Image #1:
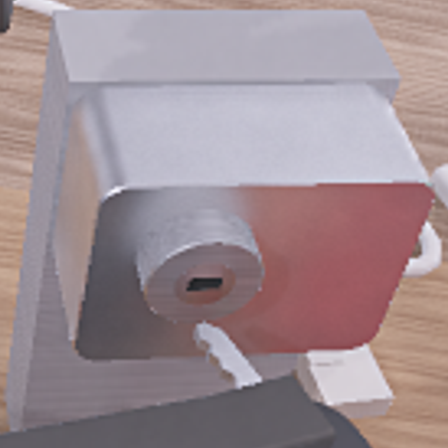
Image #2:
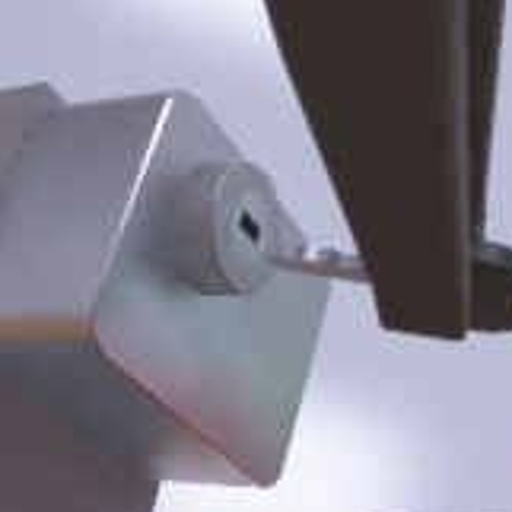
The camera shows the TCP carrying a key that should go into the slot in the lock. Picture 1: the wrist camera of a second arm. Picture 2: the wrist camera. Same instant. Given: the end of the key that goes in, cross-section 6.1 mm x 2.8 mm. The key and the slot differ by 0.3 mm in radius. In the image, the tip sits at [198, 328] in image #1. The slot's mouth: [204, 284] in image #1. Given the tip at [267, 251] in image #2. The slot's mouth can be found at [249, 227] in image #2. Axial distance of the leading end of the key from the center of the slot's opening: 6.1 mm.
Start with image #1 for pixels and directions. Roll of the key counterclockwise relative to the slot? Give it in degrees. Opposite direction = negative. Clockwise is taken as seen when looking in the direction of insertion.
-1

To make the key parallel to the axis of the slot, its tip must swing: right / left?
right

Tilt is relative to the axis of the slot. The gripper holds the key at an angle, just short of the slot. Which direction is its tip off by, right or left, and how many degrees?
Left, 19 degrees

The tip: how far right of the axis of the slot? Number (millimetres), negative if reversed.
-3.6

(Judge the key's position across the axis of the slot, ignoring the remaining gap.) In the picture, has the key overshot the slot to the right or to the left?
It has overshot to the left.

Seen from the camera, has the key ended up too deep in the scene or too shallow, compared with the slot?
Too deep

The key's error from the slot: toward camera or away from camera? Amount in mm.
Away from camera, 5.0 mm.

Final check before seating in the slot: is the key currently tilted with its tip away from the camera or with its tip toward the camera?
It is tilted with its tip 7° toward the camera.
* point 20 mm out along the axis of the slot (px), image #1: [229, 364]
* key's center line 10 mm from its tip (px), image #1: [228, 365]
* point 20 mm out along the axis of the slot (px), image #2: [352, 224]
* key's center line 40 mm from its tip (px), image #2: [502, 292]
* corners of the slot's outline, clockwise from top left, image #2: [243, 208], [260, 229], [255, 246], [238, 225]
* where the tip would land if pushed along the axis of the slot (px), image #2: [236, 252]
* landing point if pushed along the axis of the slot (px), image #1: [192, 305]
